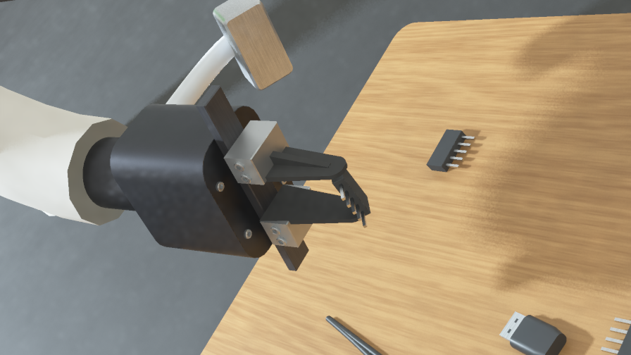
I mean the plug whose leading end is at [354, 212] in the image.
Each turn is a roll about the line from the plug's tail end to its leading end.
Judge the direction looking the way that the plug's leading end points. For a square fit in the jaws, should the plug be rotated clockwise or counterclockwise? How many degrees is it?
10° counterclockwise
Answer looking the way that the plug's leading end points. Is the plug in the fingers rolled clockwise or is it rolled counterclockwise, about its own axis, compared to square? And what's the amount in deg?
10° clockwise
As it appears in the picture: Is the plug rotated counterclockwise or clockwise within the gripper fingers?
counterclockwise
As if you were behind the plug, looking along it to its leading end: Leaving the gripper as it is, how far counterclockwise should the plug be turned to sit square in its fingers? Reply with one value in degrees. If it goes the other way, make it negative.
10
